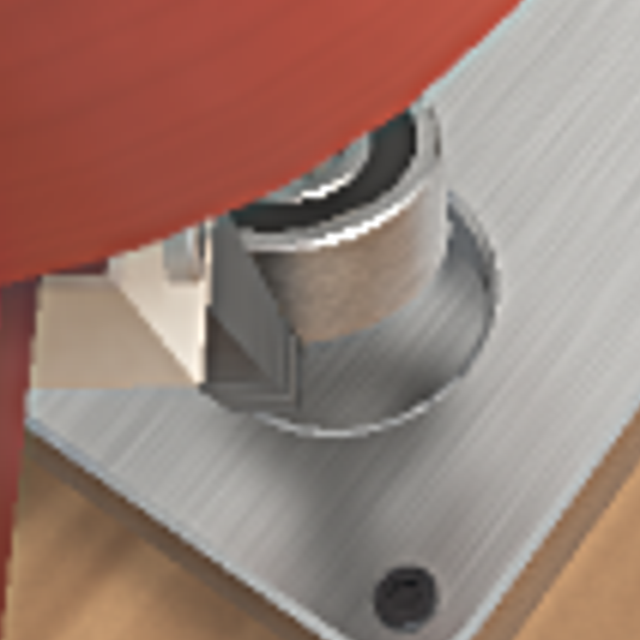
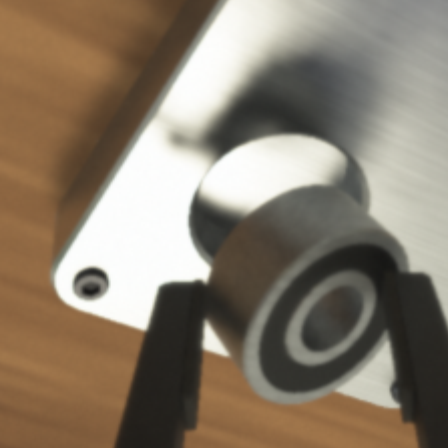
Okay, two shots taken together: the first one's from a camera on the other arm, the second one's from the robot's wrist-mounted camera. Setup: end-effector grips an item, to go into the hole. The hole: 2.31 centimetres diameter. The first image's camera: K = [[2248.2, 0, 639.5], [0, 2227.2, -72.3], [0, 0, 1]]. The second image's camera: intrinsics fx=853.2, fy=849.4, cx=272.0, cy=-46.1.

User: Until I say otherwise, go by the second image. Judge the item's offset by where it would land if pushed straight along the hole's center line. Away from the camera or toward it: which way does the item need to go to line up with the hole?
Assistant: away
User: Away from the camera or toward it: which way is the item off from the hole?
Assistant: toward
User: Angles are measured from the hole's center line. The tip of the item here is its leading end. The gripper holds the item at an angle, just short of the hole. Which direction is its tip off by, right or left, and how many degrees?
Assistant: Left, 21 degrees
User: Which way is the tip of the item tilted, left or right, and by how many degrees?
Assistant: Left, 21 degrees
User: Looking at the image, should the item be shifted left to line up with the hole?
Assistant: No
